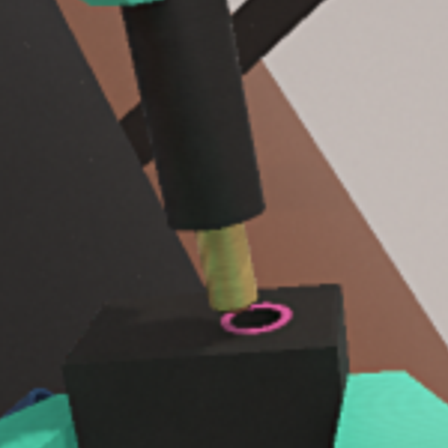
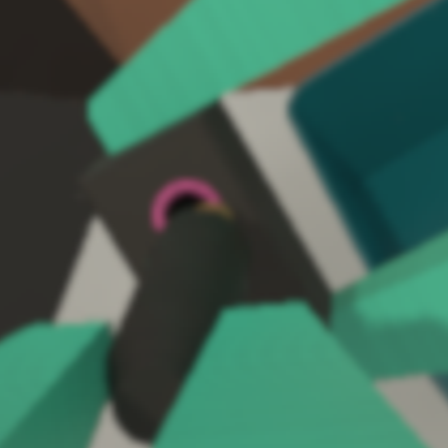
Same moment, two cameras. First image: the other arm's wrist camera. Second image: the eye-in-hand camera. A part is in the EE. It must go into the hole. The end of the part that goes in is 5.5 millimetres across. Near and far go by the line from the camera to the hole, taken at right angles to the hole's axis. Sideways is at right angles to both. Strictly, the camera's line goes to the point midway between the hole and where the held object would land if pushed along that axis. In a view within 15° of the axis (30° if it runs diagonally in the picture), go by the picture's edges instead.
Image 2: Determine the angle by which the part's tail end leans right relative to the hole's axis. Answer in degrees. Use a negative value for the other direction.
2
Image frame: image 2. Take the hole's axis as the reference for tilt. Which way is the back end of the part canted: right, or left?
It's canted right.
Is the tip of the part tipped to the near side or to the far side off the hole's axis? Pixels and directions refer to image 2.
Near side
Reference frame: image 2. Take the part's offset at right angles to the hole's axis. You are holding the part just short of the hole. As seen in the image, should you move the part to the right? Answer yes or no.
No
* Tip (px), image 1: (235, 307)
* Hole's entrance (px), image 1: (256, 318)
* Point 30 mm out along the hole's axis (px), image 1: (223, 62)
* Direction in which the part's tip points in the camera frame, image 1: [0.14, 0.94, 0.31]
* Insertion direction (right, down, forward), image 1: [0.08, 0.94, 0.33]
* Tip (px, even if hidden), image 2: (212, 222)
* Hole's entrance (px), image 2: (188, 215)
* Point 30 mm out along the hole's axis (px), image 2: (145, 295)
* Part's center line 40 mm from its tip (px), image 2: (165, 369)
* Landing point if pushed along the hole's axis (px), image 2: (215, 216)
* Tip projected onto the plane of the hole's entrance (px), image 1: (238, 329)
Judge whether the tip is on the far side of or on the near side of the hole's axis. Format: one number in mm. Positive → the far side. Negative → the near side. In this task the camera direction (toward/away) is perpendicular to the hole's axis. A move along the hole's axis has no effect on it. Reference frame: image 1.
-2.4
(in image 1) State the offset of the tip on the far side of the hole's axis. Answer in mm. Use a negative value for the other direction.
-2.4
